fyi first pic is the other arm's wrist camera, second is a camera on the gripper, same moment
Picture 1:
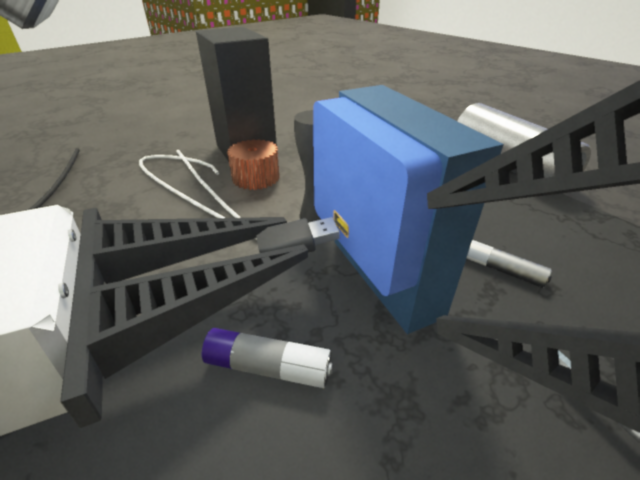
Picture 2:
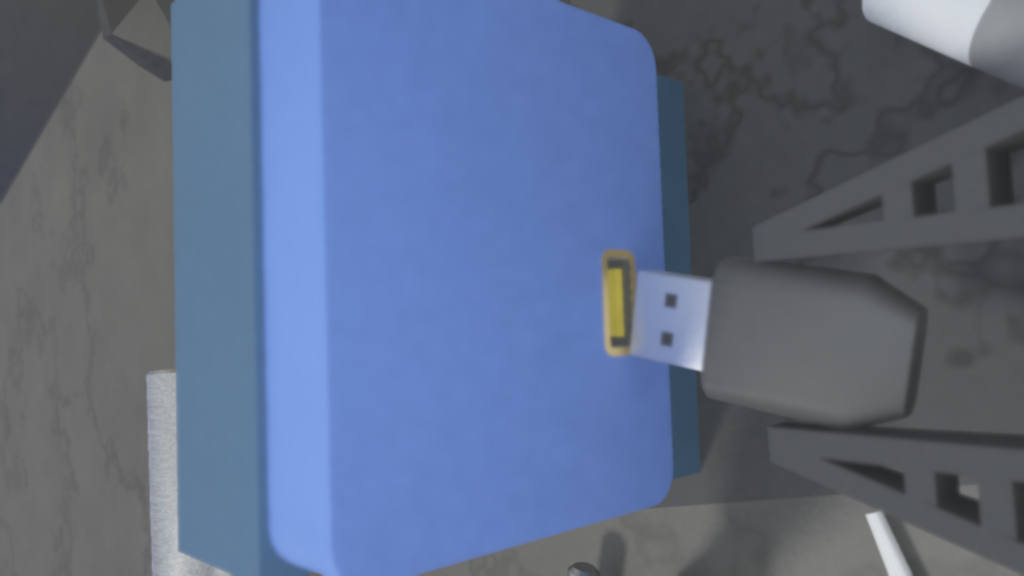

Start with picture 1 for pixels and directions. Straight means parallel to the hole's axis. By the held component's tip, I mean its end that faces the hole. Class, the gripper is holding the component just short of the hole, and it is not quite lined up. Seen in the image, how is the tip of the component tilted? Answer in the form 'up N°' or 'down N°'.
down 2°
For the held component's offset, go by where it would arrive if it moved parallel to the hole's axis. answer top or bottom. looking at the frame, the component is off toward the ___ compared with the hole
bottom
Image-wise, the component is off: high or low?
Low
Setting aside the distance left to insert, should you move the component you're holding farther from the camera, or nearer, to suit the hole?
Nearer
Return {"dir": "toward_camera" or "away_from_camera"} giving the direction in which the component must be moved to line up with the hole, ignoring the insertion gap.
{"dir": "toward_camera"}
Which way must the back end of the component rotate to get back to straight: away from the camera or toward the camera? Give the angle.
Toward the camera, 14°
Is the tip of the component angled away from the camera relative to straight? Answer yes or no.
no
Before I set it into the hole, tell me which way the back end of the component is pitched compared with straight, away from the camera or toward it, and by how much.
Away from the camera by 14°
